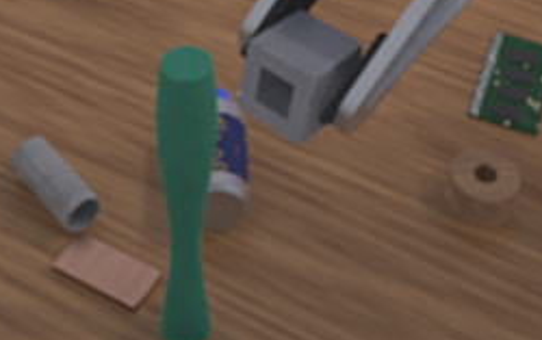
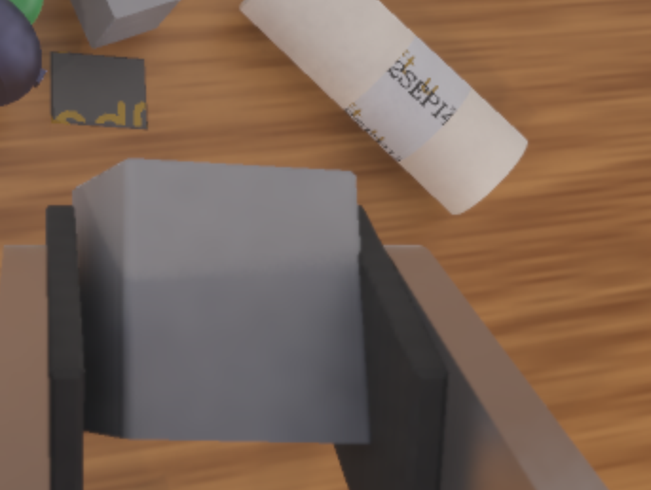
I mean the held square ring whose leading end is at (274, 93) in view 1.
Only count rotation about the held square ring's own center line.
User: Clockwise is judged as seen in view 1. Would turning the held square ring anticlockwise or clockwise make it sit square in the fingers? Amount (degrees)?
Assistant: clockwise, 12°
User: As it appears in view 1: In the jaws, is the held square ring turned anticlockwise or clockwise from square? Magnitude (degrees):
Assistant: anticlockwise, 12°
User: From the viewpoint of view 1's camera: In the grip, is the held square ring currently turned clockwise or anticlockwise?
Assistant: anticlockwise
